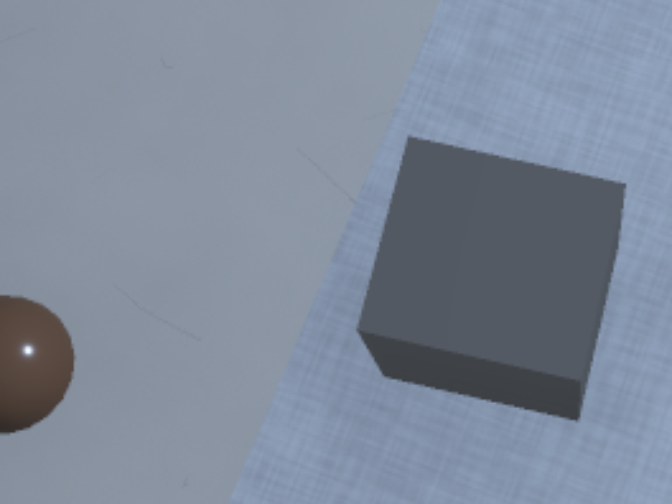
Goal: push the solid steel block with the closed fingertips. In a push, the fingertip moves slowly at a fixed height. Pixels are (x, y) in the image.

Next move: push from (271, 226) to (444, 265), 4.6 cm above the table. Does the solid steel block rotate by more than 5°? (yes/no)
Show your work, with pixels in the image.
In the image, it goes mostly right.
The center of mass is at (497, 286). Projected to the push's height, it's at (496, 278).
The push's line passes through the center of mass.
Pushing right, through the center of mass, slides it with almost no turn.
Answer: no
